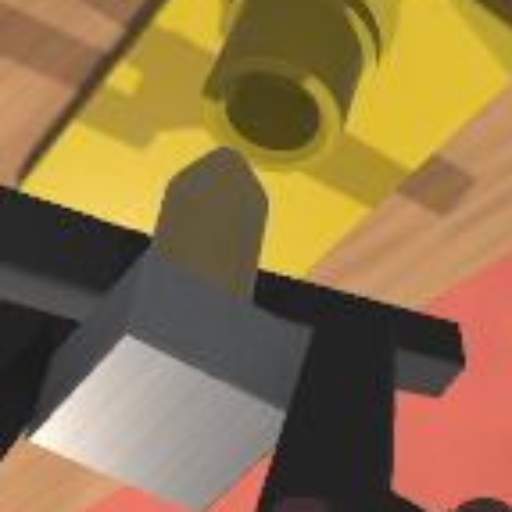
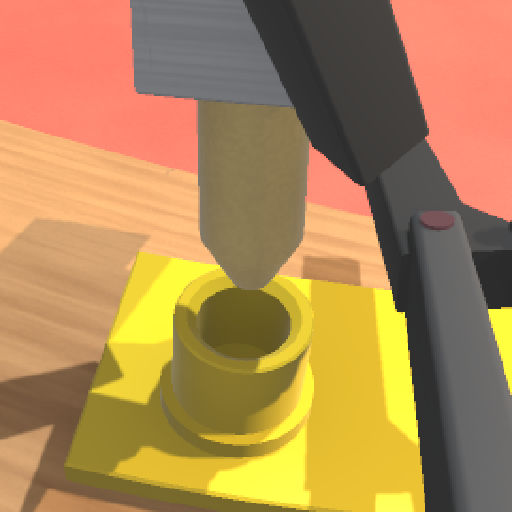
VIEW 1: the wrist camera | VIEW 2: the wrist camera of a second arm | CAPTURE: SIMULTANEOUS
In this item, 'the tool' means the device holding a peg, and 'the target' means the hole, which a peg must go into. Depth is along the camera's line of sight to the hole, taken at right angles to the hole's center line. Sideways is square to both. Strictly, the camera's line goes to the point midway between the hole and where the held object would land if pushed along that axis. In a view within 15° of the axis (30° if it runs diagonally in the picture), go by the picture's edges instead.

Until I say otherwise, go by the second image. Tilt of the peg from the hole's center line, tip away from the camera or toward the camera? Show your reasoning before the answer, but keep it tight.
If it were straight, the peg would be seen about 42° from end-on
It's seen about 48° from end-on
Its tail end leans 48 - 42 = 6° away from the camera, so its tip points toward the camera
=> toward

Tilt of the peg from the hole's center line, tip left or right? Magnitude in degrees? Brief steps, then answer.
Tip at [250, 276]
30 mm back along its center line: [254, 88]
If it were straight, that would be at [269, 103]
The difference has a component of 16.3 px left
At about 8.47 px/mm, that's 16.3 / 8.47 = 1.9 mm
Its tail end leans asin(1.9 / 30) = 4° that way, so its tip points right
=> 4° right

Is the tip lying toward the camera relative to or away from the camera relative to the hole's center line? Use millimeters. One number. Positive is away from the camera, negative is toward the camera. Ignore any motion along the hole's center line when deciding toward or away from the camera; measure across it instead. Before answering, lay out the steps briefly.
The second image: tip at [250, 276], hole at [244, 315]
The first image: tip at [225, 162], hole at [270, 118]
Let g be the gap along the axis, d the offset away from the second image's camera, and s the offset to the right in the second image
s ≈ 0.3 mm
In the second image it looks 5.5 mm out along the axis: 0.64 g + 0.77 d = 5.5
In the first image it looks -3.4 mm across the axis (right is positive): 0.98 d - 0.22 s = -3.4
Solving: g = 12.7 mm, d = -3.4 mm
=> -3.4
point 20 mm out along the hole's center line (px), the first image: [234, 208]
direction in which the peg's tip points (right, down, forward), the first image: [0.00, -0.64, 0.77]
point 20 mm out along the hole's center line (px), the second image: [254, 221]
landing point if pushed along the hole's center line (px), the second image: [244, 333]
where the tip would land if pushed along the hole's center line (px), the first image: [248, 107]
